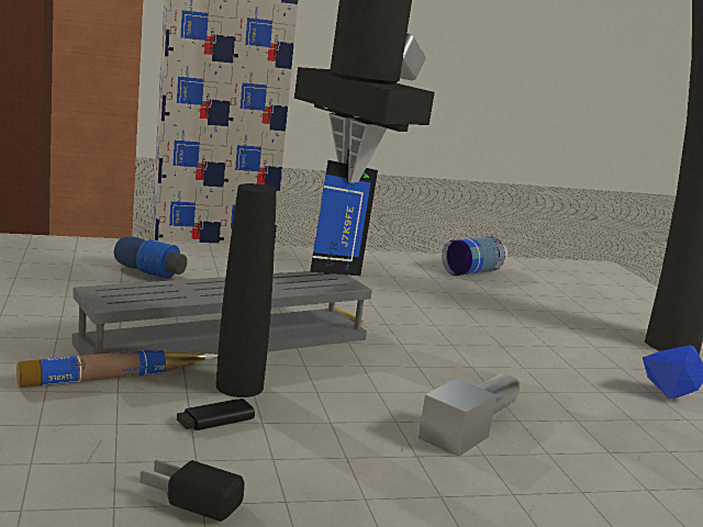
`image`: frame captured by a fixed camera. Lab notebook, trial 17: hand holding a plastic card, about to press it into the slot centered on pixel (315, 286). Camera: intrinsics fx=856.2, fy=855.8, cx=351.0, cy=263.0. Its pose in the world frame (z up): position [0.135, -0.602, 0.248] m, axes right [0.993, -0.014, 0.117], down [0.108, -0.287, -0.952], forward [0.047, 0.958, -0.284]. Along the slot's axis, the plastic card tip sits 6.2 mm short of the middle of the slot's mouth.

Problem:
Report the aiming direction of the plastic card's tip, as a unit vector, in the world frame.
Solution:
[-0.05, -0.21, -0.98]
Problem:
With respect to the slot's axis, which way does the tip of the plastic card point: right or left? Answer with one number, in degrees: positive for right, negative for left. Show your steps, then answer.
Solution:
Tip at [336, 274]
50 mm back along its center line: [346, 210]
If it were straight, that would be at [343, 212]
The difference has a component of 2.9 px right
At about 1.29 px/mm, that's 2.9 / 1.29 = 2.2 mm
Its tail end leans asin(2.2 / 50) = 3° that way, so its tip points left
Answer: -3
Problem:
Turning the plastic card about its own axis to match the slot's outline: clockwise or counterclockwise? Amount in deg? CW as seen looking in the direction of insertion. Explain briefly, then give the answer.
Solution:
Across its tip, its midline runs from [311, 272] to [359, 275]
Matched to the slot, that would run from [308, 271] to [362, 276]
So it's rolled about 10° counterclockwise
Answer: clockwise, 10°
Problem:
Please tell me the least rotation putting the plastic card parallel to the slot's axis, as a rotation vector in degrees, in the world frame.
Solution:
[12, -3, 0]
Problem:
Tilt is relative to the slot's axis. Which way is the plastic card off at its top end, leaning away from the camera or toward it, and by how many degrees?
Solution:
Away from the camera, 12°
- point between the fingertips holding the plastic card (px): [349, 180]
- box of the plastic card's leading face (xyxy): [311, 271, 359, 276]
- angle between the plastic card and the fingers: 13°
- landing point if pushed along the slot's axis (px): [335, 281]
